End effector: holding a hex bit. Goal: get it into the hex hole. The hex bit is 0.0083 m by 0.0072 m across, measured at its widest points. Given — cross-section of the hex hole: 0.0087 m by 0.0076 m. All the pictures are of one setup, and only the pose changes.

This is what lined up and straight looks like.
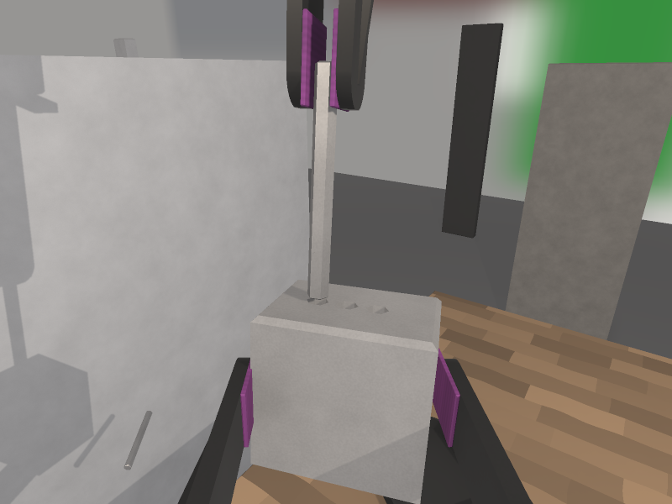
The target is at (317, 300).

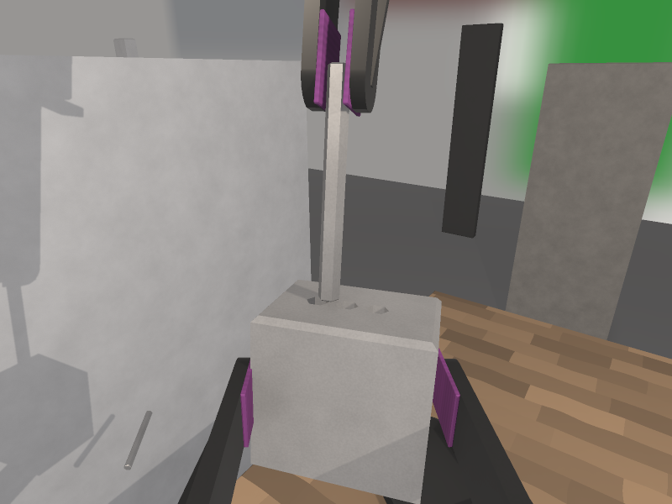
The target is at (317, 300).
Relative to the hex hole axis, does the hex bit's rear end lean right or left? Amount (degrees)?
0°
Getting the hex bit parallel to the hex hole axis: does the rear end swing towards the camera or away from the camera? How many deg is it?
0°
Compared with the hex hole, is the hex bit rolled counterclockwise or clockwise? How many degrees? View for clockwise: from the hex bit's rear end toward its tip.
0°
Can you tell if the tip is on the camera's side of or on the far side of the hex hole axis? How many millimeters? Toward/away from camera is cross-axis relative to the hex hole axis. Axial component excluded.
1 mm to the camera's side
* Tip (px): (328, 298)
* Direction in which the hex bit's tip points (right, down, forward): [-0.05, 0.96, 0.26]

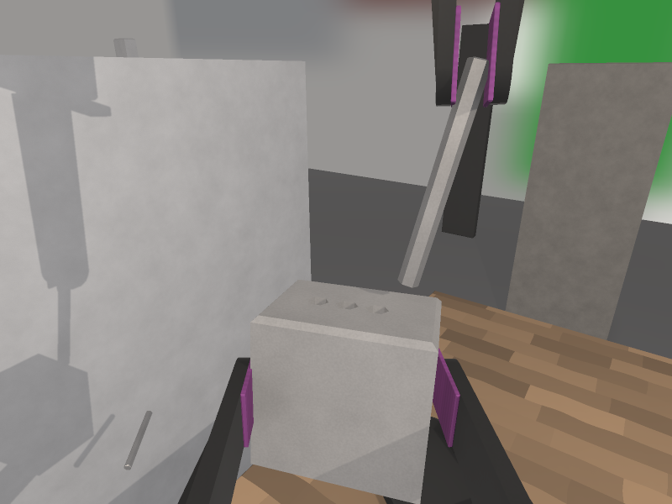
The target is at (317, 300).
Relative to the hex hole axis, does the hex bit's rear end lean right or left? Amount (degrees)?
11° right
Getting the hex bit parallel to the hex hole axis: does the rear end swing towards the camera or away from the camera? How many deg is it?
3° away
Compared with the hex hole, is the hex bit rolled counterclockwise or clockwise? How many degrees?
0°
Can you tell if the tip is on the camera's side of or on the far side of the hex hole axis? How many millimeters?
7 mm to the far side
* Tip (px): (407, 284)
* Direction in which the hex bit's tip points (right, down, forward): [-0.24, 0.92, 0.31]

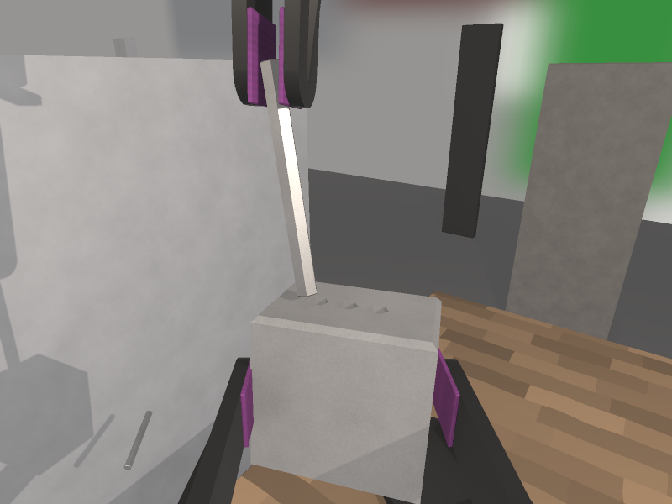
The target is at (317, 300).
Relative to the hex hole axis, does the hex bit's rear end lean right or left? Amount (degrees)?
10° left
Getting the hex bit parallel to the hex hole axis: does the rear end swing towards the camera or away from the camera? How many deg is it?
4° towards
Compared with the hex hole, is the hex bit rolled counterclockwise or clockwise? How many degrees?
13° clockwise
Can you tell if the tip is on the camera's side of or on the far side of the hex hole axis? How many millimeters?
2 mm to the camera's side
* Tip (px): (307, 294)
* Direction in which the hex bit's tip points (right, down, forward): [0.13, 0.97, 0.20]

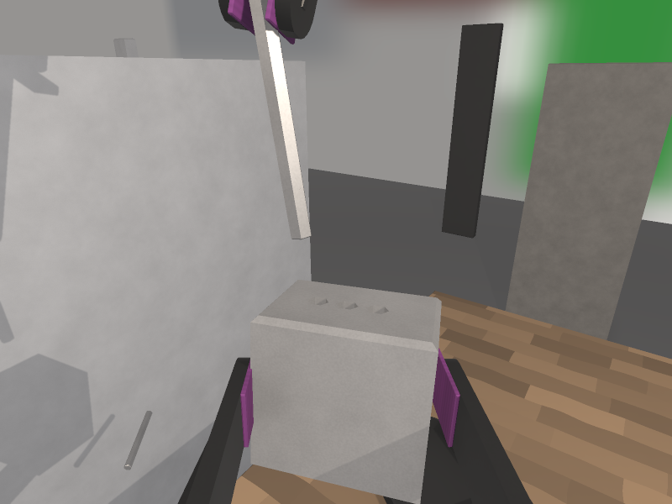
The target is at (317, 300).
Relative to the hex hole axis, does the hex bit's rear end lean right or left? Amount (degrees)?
11° left
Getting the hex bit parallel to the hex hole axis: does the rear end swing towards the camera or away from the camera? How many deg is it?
3° away
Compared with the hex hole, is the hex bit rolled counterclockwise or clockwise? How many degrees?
12° clockwise
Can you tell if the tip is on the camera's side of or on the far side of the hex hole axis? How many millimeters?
1 mm to the camera's side
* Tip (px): (301, 236)
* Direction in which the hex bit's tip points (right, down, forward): [0.14, 0.94, 0.32]
